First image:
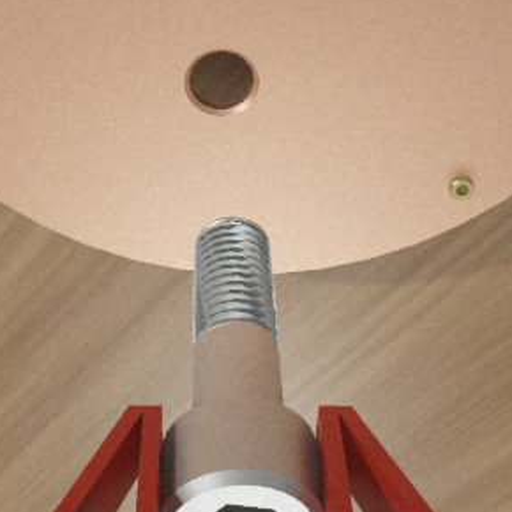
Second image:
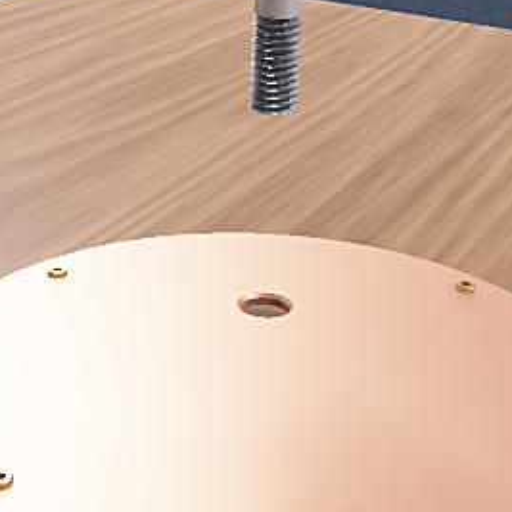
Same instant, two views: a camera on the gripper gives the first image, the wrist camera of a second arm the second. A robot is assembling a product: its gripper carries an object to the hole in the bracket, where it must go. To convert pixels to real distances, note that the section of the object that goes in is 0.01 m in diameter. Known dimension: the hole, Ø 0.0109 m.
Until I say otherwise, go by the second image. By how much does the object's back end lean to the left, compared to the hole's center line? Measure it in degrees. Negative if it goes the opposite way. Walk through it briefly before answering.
Tip at (272, 109)
20 mm back along its center line: (278, 12)
If it were straight, that would be at (278, 12)
The difference has a component of 0.0 px to the right
At about 5.06 px/mm, that's 0.0 / 5.06 = 0.0 mm
Its back end leans asin(0.0 / 20) = 0° that way
Answer: 0
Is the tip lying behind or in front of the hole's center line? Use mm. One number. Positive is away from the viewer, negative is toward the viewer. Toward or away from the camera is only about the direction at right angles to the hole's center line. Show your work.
The second image: tip at (272, 109), hole at (265, 304)
The first image: tip at (232, 245), hole at (221, 83)
Let g be the gap along the axis, d the offset away from the second image's camera, and s the offset to the right in the second image
s ≈ -1.0 mm
In the second image it looks 39.9 mm out along the axis: 0.9 g + 0.44 d = 39.9
In the first image it looks 20.8 mm out along the axis: 0.46 g + 0.85 d - 0.25 s = 20.8
Solving: g = 44.2 mm, d = 0.3 mm
Answer: +0.3
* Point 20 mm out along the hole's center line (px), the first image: (223, 145)
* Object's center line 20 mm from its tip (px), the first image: (236, 352)
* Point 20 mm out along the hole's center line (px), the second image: (270, 220)
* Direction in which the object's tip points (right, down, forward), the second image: [-0.05, 0.91, 0.42]
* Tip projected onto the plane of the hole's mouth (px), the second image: (260, 304)
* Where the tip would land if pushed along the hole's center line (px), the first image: (227, 84)
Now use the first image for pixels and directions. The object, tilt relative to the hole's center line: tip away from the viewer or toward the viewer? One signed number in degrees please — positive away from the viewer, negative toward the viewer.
0
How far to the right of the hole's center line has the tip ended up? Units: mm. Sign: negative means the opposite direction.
+0.9
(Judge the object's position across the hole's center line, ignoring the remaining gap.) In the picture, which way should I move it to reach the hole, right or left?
left
